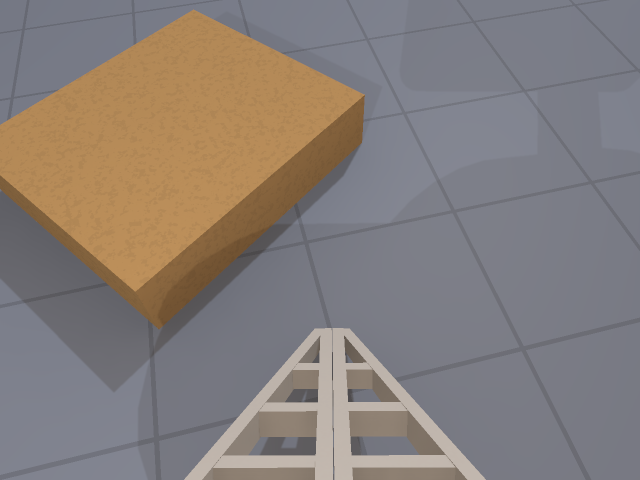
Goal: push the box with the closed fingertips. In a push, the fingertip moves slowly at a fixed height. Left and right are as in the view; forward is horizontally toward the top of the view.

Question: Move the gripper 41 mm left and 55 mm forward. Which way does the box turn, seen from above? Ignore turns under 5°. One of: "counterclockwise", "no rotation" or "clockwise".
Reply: no rotation

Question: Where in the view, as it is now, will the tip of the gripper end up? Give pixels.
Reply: [211, 190]

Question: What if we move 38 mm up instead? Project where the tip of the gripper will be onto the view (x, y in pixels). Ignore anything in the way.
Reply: [331, 260]
